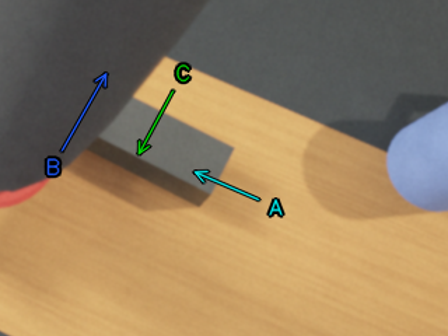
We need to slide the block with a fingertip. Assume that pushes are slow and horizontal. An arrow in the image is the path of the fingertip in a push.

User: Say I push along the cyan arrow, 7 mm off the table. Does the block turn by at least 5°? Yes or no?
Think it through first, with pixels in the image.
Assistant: The push goes from (258, 199) to (195, 172).
In the image, it goes mostly left.
The center of mass is at (148, 145). Projected to the push's height, it's at (147, 152).
The push's line passes through the center of mass.
Pushing left, through the center of mass, slides it with almost no turn.
Answer: No
